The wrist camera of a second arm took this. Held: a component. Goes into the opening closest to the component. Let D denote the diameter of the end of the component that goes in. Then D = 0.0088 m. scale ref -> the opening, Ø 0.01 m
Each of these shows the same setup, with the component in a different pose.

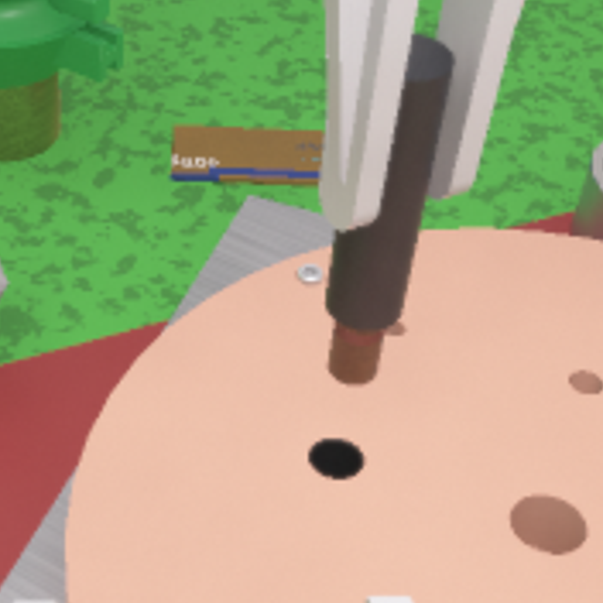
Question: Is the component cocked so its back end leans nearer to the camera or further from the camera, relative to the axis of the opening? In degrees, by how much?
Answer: 0 degrees
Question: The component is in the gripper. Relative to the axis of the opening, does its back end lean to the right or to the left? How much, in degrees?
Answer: 0 degrees
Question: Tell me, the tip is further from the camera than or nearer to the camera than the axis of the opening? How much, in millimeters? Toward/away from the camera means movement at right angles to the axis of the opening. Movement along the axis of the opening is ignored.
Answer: 0.0 mm
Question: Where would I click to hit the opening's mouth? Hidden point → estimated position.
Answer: [336, 458]
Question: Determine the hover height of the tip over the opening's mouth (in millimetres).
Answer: 23.1 mm

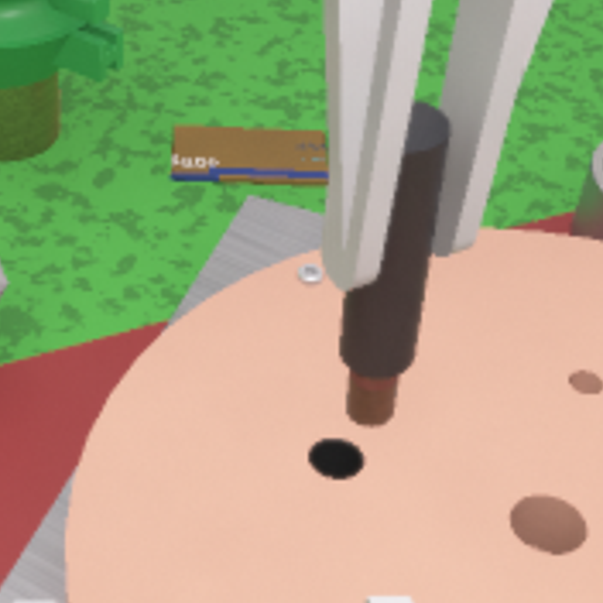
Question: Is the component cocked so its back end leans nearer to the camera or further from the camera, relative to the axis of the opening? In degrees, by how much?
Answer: Nearer, 2 degrees
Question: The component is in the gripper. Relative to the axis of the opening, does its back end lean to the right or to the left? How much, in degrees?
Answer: Left, 3 degrees
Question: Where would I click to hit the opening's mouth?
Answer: [336, 458]
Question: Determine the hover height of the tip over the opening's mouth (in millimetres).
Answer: 13.6 mm
